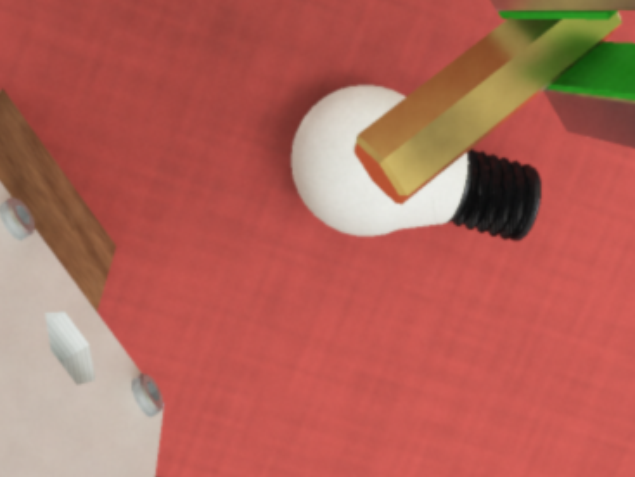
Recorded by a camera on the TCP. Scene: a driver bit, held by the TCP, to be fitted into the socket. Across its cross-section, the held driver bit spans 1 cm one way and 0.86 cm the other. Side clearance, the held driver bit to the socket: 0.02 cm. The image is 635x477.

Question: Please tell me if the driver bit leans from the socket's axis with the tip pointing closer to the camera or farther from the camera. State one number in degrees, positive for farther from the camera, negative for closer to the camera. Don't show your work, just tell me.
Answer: -15.4

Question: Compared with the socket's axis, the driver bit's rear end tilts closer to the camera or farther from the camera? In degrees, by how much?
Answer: farther, 15.4°

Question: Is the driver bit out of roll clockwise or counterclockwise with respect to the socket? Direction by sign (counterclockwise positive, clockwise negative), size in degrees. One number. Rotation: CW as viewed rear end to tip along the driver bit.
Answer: +1.5

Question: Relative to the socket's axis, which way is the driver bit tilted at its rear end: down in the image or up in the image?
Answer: up

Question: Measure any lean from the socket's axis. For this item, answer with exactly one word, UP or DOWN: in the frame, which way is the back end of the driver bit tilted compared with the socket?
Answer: UP

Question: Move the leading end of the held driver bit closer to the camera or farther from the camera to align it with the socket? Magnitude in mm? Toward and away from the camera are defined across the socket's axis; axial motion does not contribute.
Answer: farther, 4.5 mm
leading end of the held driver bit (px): x=375, y=173
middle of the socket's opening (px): x=70, y=347
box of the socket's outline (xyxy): [45, 312, 94, 384]
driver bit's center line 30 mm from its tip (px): x=566, y=22
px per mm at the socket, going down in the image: 8.7
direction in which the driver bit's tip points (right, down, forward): [-0.78, 0.56, -0.28]
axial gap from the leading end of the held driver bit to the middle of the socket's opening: 41.3 mm
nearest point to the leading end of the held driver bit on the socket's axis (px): x=369, y=159
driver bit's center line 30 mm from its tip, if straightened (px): x=603, y=30
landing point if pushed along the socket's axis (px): x=63, y=369
